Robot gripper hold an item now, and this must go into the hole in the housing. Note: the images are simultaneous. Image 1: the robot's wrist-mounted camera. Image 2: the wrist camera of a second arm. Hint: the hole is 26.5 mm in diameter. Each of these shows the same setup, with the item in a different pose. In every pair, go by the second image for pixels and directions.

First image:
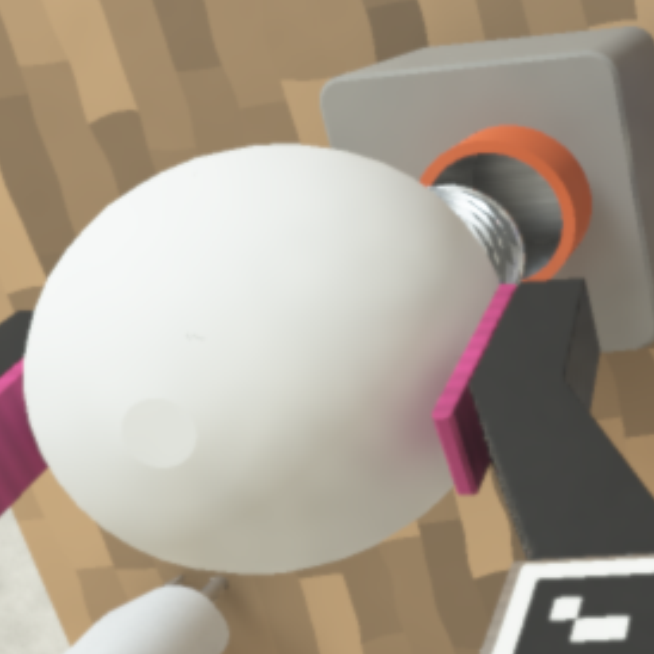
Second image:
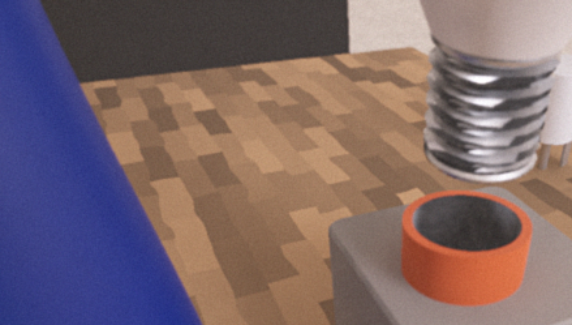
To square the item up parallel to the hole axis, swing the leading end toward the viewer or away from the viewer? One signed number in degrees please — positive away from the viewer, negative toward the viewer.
-7

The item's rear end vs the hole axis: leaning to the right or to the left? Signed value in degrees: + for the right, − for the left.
2
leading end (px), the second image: [478, 154]
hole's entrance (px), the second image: [467, 221]
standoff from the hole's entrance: 15.9 mm

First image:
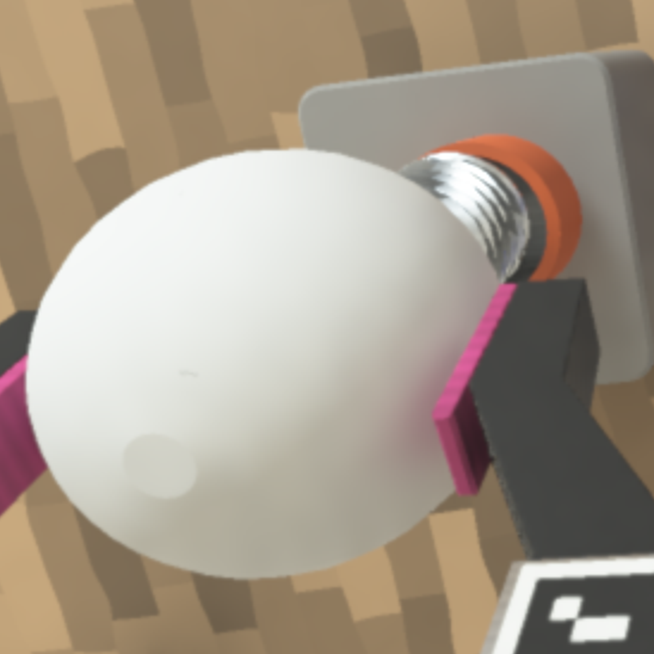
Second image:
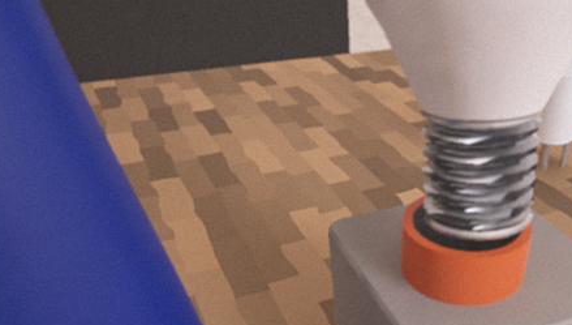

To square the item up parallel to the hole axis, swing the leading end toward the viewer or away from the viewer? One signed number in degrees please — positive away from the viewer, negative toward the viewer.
5

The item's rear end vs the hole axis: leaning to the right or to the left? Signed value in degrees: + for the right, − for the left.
-5
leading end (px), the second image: [477, 218]
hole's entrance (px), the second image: [467, 221]
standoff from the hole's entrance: 1.6 mm
